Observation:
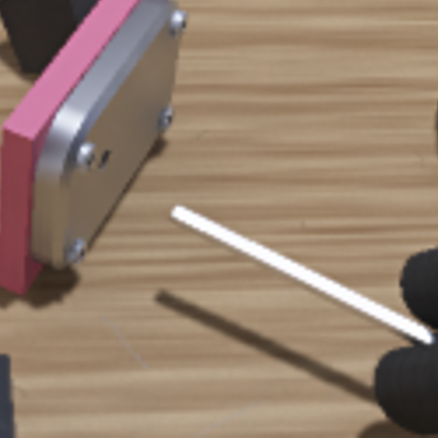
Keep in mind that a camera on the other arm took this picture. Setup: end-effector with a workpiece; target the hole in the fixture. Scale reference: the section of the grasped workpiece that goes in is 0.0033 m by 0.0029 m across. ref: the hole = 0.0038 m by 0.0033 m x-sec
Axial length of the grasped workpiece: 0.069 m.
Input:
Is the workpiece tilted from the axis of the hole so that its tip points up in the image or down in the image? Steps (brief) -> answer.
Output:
Tip at (174, 213)
30 mm back along its center line: (355, 303)
If it were straight, that would be at (360, 290)
The difference has a component of 14.5 px down in the image
At about 6.72 px/mm, that's 14.5 / 6.72 = 2.2 mm
Its tail end leans asin(2.2 / 30) = 4° that way, so its tip points up in the image
Answer: up
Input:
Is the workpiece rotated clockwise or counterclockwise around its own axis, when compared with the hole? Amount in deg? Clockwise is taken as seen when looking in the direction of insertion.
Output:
Unclear from this view: somewhere between 2 degrees counterclockwise and 79 degrees counterclockwise. I'd look again from closer, or from another side.
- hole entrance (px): (105, 158)
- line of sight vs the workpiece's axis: 81 degrees
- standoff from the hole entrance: 13.8 mm
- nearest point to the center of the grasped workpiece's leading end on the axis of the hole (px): (184, 190)
